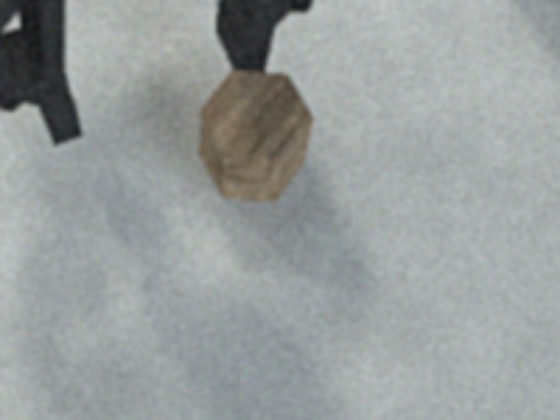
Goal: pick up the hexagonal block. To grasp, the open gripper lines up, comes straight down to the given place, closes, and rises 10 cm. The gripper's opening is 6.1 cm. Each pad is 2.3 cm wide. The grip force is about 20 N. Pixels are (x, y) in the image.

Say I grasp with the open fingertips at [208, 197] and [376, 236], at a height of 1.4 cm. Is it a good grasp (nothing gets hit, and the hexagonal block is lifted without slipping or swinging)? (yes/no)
no
